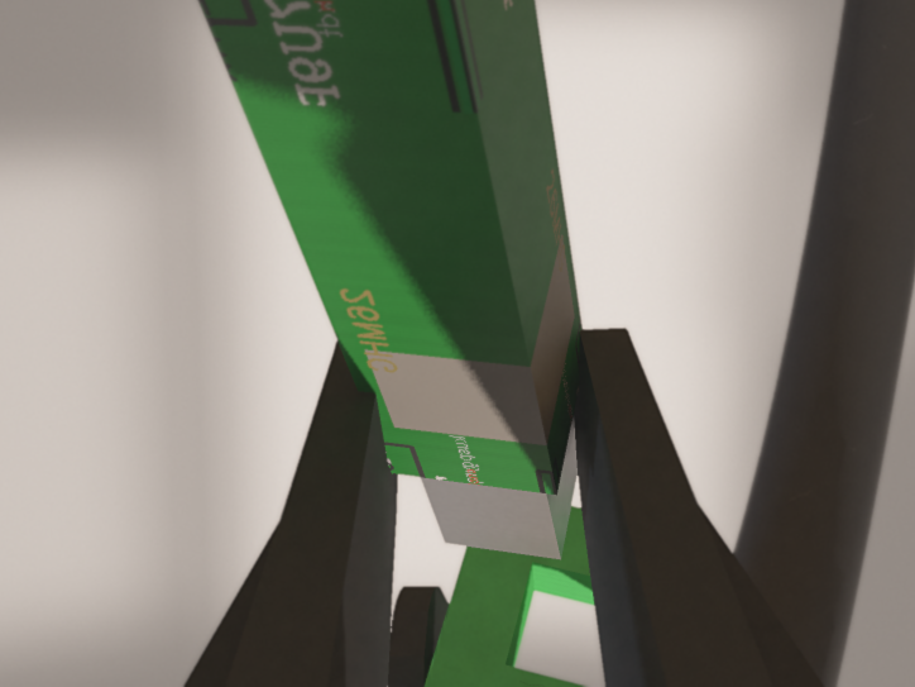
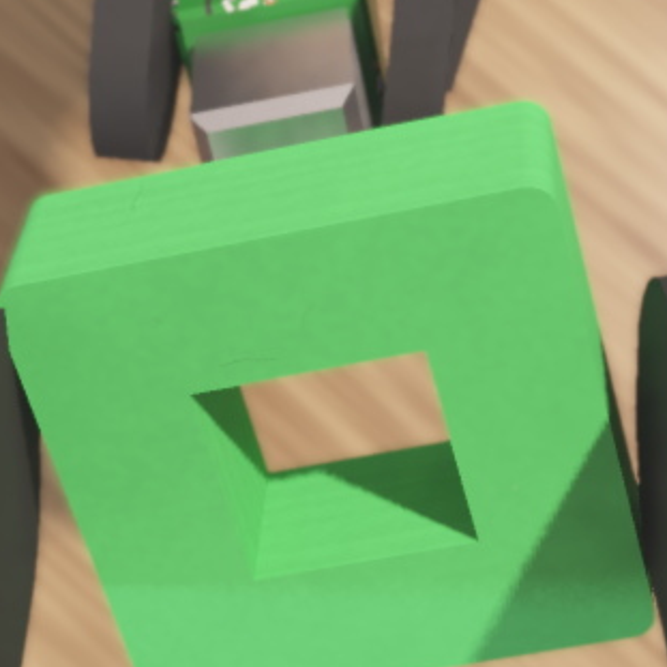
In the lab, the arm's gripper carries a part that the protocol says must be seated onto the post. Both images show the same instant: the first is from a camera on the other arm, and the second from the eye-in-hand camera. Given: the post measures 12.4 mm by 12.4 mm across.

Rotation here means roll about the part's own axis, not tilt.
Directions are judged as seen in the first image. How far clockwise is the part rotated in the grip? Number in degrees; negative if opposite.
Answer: 13.2
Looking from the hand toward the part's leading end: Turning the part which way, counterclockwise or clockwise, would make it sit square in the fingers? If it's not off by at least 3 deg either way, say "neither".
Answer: clockwise
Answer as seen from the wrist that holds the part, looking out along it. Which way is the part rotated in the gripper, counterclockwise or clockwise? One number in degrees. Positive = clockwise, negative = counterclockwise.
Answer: -13.2
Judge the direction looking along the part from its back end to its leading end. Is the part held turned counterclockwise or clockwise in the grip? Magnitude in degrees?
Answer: 13.2 deg counterclockwise
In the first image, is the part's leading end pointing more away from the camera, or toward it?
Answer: toward
